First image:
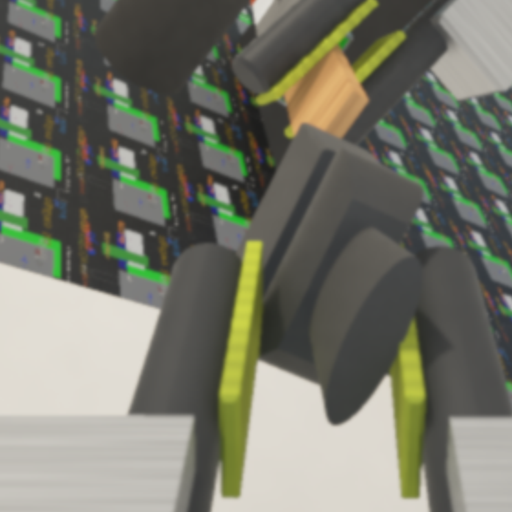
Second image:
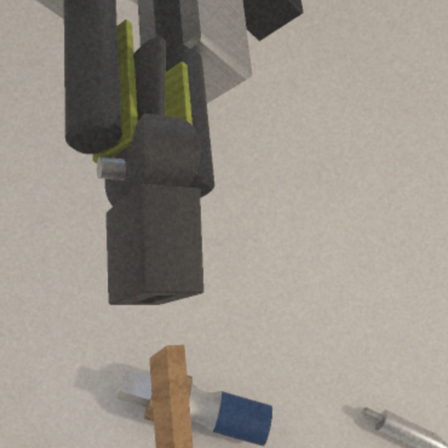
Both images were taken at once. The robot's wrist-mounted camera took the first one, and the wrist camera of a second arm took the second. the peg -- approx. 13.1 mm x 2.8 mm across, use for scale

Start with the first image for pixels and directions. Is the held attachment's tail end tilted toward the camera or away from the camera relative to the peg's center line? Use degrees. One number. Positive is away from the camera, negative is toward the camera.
-6
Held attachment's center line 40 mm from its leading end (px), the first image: [365, 325]
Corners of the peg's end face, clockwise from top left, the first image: [353, 90], [368, 100], [315, 173], [300, 163]
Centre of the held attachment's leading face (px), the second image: [153, 299]
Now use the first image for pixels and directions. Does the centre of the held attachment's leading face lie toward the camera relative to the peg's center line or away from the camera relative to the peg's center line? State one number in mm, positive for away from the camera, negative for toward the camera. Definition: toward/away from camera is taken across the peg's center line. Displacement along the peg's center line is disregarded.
+5.2
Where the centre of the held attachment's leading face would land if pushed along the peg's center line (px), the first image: [296, 179]
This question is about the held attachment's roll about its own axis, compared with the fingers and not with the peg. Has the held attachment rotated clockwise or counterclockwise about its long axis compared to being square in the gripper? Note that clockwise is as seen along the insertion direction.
Clockwise
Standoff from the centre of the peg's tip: 10.5 mm
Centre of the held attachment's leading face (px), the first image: [301, 207]
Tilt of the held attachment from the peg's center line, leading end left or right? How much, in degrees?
Left, 6°
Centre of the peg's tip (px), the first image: [334, 132]
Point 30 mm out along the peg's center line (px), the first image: [364, 214]
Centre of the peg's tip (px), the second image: [165, 351]
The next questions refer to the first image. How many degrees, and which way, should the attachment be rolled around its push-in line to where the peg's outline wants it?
7° clockwise.
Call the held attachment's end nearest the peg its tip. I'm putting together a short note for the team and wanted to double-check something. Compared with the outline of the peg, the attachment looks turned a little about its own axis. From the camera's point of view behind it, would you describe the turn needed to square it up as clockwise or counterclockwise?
Clockwise
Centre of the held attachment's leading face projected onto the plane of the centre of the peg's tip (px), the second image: [157, 359]
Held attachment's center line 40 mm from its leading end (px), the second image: [145, 77]
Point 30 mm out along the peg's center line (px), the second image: [152, 174]
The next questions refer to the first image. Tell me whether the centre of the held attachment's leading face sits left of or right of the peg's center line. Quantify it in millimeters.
Left, 7.1 mm
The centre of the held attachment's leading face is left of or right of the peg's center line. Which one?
Left
